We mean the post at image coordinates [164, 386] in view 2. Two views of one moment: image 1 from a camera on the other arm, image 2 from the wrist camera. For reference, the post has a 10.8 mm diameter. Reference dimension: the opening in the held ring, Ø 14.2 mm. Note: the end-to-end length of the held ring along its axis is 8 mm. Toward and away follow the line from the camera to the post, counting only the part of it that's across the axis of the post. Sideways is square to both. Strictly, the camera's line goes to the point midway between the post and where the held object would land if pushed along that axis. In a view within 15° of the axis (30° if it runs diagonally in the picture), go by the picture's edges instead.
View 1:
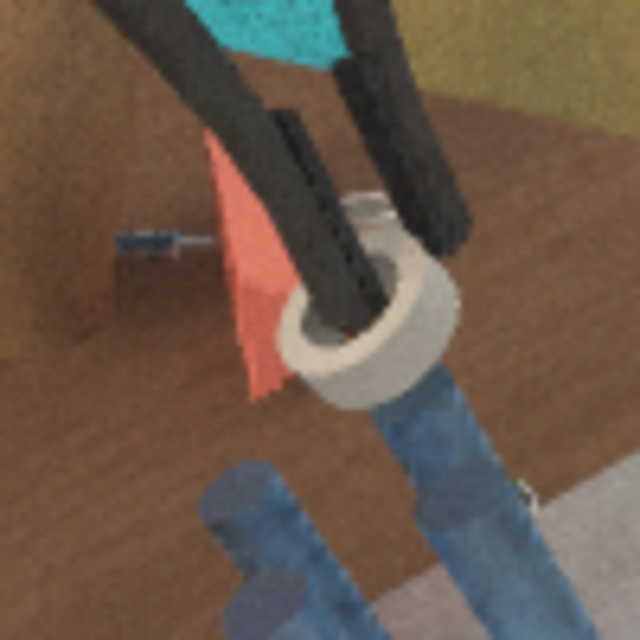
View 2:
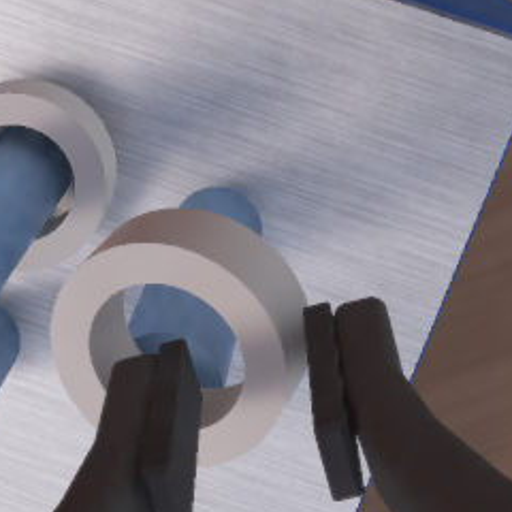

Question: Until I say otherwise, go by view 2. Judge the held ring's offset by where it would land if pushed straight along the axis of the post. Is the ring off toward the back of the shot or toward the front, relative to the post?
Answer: Toward the front
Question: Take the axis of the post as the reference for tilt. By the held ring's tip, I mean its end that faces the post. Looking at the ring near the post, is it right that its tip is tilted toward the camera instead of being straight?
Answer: Yes
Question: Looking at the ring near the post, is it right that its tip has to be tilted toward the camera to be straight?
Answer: No
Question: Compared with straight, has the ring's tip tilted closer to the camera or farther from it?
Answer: Closer to the camera.
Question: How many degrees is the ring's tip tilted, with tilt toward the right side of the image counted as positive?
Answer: 11°
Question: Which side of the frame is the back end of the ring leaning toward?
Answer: Left
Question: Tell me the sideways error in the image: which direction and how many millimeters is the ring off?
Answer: Right, 1 mm
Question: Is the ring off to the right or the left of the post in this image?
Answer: The right
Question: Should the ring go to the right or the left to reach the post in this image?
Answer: The left
